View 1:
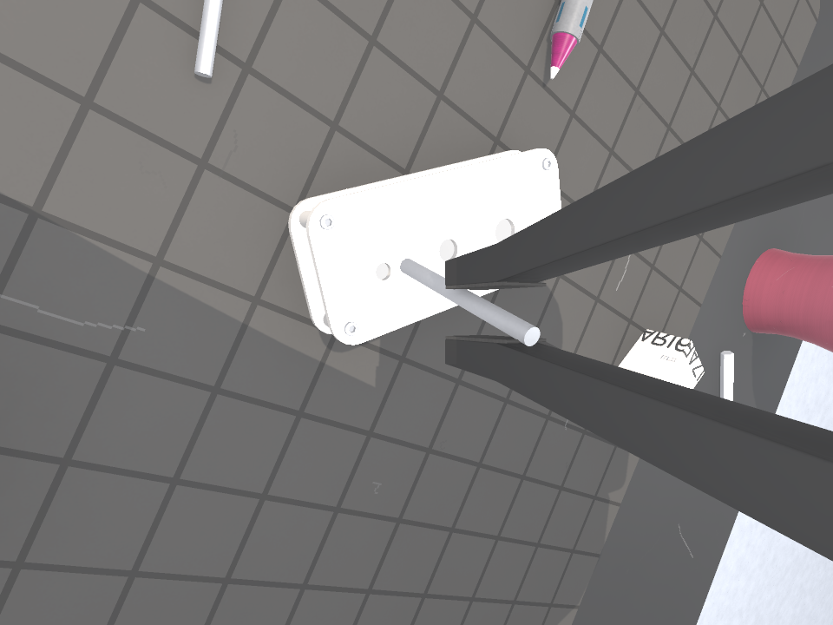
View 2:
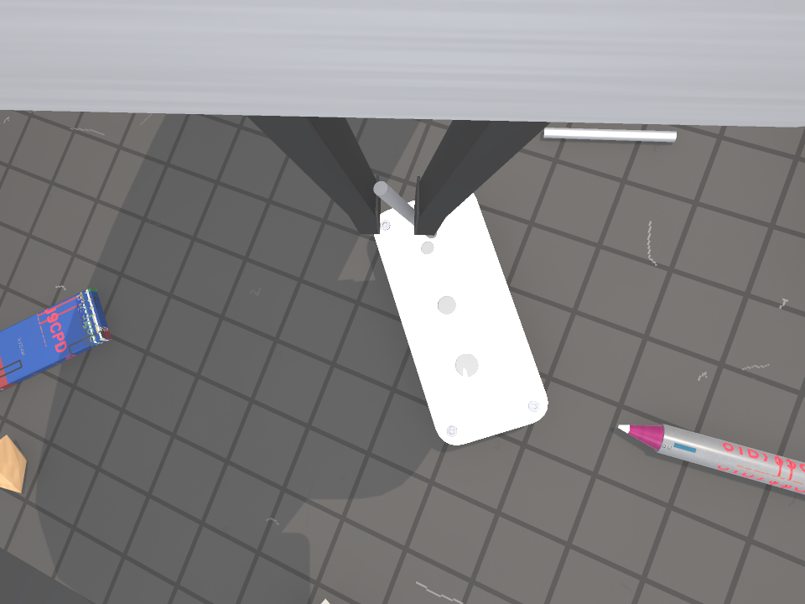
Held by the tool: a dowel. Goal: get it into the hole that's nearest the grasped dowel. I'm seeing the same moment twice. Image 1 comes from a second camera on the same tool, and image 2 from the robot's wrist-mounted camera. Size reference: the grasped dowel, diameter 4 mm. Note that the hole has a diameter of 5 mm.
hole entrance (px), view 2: x=427, y=247
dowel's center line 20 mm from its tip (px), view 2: x=414, y=217
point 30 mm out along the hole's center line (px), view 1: x=444, y=288
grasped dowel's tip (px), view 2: x=431, y=233
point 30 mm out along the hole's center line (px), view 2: x=415, y=227
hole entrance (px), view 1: x=383, y=271
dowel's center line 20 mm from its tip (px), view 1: x=449, y=289

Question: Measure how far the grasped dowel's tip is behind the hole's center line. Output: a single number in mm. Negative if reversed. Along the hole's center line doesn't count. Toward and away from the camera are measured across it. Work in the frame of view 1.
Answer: -2.4

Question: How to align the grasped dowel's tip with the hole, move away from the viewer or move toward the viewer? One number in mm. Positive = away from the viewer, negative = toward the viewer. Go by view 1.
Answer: 2.4
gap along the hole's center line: 14.7 mm
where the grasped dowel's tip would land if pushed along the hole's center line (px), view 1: x=379, y=259
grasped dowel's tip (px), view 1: x=406, y=265

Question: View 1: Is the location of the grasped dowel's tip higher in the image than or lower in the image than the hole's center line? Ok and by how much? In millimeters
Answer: higher, 3.1 mm

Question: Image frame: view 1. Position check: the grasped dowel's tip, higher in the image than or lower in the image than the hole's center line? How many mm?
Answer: higher, 3.1 mm
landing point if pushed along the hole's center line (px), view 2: x=436, y=242
